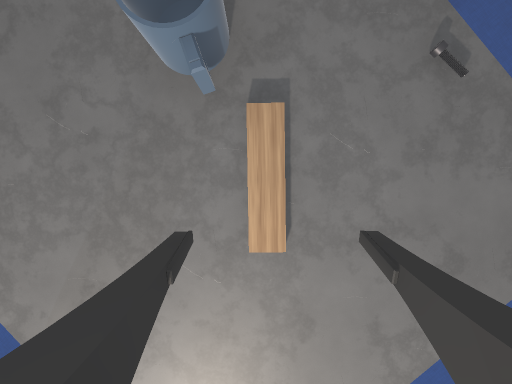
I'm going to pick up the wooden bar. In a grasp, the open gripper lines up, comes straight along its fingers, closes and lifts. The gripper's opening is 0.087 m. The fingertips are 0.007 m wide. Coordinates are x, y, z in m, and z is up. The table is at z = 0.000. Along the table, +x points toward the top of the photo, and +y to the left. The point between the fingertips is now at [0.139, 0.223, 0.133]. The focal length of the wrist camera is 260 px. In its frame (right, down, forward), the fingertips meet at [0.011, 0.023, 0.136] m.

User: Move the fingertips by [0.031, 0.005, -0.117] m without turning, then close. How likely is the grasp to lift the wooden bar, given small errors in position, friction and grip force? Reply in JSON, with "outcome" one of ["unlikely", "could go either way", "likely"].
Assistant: {"outcome": "could go either way"}

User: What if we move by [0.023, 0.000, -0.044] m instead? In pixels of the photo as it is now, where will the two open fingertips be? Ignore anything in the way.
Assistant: [208, 190] and [334, 189]

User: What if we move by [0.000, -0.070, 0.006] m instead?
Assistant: [329, 238] and [503, 238]

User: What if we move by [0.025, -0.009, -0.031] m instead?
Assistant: [218, 187] and [353, 186]

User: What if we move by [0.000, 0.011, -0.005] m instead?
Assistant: [175, 234] and [335, 234]

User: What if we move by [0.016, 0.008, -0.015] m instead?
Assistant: [185, 203] and [335, 203]

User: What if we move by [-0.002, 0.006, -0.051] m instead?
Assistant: [201, 223] and [322, 223]

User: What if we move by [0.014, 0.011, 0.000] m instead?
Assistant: [172, 208] and [338, 208]
